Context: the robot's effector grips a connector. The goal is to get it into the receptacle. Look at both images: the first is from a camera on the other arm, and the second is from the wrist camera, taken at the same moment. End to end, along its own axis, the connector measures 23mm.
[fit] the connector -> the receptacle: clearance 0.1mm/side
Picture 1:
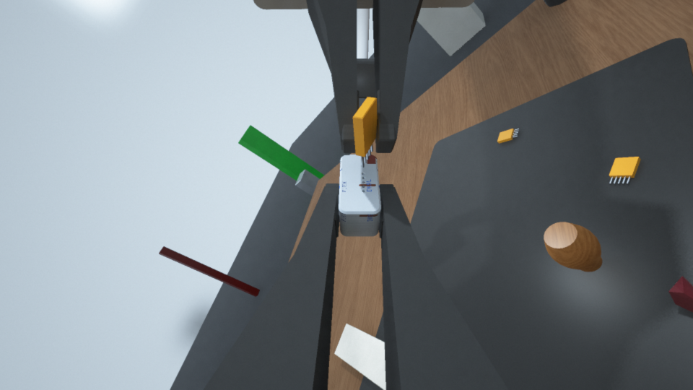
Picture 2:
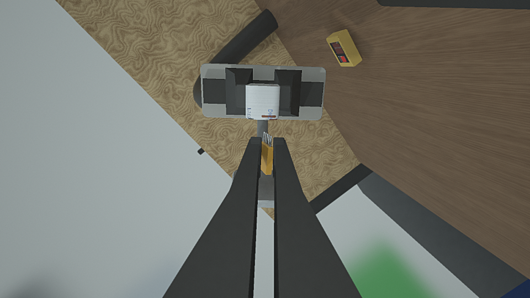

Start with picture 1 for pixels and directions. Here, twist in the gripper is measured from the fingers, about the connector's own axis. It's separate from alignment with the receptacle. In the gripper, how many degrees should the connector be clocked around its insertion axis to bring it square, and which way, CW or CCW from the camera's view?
22° CCW
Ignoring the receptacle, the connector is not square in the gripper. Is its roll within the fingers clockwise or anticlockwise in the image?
Clockwise
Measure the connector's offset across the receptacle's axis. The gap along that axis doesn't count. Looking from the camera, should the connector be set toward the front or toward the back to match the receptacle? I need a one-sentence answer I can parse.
It should be set toward the front.
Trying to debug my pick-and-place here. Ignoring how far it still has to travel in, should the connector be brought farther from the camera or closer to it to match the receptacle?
Closer
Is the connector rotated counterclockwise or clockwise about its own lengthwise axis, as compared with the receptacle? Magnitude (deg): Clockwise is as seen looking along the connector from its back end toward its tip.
clockwise, 22 deg
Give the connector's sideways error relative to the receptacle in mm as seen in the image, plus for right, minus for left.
+1 mm
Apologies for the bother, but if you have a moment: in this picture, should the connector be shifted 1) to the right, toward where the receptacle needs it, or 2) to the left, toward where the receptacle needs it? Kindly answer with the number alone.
2
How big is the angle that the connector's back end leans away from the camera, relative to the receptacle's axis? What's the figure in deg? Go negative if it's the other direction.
2
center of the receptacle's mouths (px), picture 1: (363, 182)
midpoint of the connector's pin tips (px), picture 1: (367, 158)
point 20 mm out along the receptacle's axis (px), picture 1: (364, 143)
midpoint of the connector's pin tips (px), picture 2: (267, 133)
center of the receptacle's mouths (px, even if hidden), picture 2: (265, 114)
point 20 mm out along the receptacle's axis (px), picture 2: (264, 147)
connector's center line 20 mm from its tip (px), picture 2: (264, 166)
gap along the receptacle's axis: 11 mm
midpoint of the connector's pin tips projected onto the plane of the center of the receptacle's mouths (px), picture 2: (268, 114)
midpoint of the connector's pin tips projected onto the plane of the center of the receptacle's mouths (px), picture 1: (366, 178)
